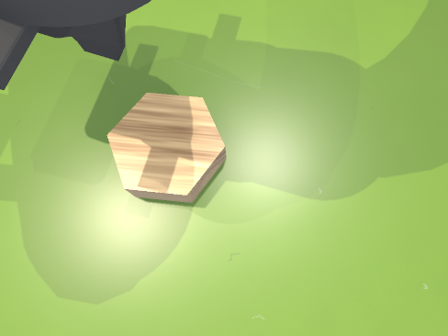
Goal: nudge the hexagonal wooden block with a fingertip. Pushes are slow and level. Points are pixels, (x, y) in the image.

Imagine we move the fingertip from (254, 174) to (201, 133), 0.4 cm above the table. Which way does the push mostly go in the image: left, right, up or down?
left

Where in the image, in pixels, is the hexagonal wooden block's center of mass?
(169, 147)

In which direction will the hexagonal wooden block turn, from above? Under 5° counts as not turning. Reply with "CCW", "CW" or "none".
CCW
